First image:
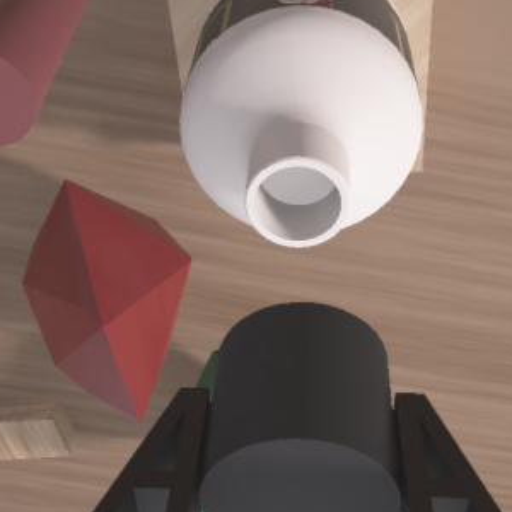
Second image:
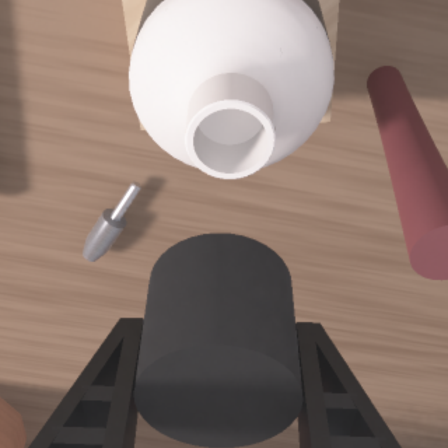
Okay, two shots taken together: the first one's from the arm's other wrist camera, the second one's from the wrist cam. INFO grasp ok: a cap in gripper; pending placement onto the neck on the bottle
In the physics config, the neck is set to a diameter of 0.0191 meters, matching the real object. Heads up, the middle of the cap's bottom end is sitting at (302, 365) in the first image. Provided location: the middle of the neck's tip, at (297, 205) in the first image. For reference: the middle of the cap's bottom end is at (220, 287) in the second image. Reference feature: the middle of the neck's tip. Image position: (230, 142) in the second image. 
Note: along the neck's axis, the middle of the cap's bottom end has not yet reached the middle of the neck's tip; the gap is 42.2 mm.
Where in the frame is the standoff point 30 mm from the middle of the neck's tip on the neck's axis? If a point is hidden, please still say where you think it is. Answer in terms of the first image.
(293, 316)
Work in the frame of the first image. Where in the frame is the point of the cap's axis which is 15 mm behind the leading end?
(300, 451)
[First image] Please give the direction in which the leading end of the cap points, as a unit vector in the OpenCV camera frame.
[0.05, -0.67, 0.74]
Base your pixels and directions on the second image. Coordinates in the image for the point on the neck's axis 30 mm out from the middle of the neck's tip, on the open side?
(229, 232)
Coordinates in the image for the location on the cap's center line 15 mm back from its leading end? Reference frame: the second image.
(218, 357)
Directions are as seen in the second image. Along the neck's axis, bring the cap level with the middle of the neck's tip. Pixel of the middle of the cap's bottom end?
(223, 149)
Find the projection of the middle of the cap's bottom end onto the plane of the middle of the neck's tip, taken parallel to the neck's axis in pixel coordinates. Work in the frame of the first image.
(305, 196)
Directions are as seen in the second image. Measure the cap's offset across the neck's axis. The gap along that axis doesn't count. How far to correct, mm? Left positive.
-1 mm
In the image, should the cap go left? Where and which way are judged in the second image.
No
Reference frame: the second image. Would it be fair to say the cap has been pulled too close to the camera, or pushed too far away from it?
pushed
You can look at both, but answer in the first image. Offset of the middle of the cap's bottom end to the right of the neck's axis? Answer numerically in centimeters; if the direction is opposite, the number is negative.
0.1
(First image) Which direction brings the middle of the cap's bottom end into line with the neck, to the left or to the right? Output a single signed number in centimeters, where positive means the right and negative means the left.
-0.1
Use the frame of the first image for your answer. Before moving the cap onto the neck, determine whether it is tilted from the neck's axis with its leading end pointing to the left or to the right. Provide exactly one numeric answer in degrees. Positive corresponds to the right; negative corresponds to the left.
0
